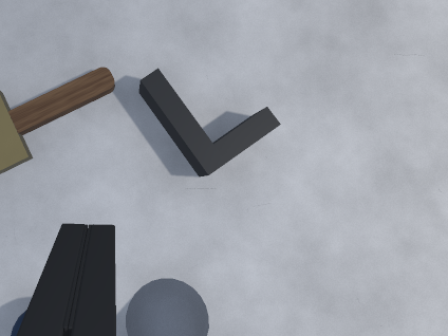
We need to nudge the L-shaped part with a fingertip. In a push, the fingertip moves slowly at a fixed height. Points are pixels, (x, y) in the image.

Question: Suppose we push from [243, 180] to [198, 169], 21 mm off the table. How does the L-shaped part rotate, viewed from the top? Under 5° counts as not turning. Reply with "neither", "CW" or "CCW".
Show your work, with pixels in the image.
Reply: In the image, it goes mostly left.
The center of mass is at [201, 129].
The push's line passes below the center of mass.
Pushing left, below the center of mass, turns it clockwise.
Answer: CW
